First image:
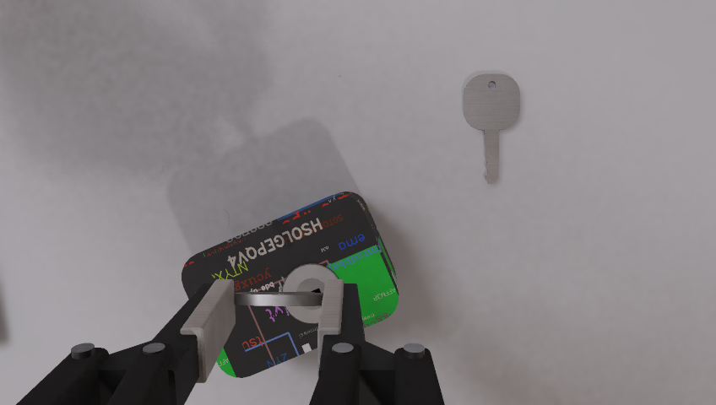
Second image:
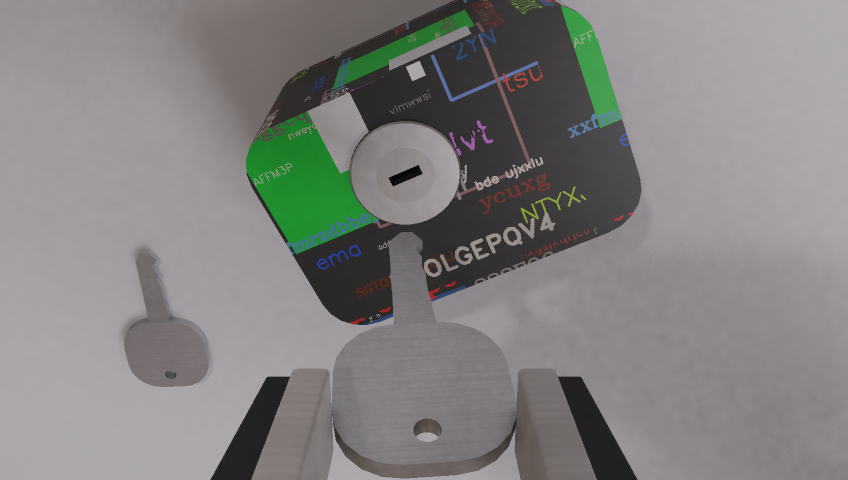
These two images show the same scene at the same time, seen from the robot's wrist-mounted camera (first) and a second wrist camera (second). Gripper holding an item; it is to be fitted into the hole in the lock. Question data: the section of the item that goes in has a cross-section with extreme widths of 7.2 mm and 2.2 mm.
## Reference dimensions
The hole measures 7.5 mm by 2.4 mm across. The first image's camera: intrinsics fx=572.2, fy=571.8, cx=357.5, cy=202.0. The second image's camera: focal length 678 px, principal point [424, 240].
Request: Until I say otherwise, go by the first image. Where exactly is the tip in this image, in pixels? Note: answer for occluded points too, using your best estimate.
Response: [305, 294]
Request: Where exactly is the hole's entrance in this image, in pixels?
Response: [312, 294]
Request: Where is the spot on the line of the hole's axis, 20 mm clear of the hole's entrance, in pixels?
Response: [305, 304]
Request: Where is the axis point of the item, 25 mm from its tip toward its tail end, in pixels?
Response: [292, 296]
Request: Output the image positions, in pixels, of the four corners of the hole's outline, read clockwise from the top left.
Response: [302, 294], [319, 287], [321, 293], [304, 300]
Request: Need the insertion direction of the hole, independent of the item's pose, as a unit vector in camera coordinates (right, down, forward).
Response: [0.04, -0.04, 1.00]
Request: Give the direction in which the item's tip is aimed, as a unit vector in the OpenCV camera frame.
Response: [0.08, 0.13, 0.99]
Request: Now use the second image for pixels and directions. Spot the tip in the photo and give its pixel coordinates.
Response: [406, 236]
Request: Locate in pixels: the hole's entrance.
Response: [405, 175]
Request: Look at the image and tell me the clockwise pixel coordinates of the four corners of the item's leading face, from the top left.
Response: [400, 232], [411, 231], [411, 240], [401, 241]
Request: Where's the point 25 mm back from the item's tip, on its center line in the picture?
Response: [415, 323]
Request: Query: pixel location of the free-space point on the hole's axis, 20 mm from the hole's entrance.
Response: [407, 213]
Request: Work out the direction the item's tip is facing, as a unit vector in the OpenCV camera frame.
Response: [-0.08, -0.60, 0.80]
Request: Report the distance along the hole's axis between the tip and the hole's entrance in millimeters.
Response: 22 mm
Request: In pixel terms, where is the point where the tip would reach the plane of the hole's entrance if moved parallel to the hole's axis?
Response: [404, 193]
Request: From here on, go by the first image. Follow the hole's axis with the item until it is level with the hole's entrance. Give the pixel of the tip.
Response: [312, 283]
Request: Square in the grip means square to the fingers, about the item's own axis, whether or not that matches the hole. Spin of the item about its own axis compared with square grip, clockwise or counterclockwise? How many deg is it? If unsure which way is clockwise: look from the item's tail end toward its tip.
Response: clockwise, 1°
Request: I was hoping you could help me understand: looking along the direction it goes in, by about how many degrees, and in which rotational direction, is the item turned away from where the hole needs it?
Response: 24° clockwise
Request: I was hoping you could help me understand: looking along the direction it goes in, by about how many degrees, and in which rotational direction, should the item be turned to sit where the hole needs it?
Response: 24° counterclockwise
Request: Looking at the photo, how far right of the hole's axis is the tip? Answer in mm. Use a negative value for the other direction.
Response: 0
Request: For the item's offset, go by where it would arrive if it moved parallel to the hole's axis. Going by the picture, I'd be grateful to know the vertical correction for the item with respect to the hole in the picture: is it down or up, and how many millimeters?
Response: Down, 4 mm
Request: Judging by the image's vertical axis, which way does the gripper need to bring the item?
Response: Down
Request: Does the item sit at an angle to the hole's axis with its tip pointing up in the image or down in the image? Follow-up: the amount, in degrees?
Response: down, 10°
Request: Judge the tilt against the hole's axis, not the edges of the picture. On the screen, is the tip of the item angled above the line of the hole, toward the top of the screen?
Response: No
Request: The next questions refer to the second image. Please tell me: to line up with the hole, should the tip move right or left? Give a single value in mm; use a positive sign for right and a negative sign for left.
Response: 0
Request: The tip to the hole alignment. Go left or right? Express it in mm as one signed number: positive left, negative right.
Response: 0
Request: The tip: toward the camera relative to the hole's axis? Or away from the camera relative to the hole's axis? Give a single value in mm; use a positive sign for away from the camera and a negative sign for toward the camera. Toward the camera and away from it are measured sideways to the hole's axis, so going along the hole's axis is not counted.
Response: +4
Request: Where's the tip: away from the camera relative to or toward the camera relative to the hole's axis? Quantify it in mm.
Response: away, 4 mm
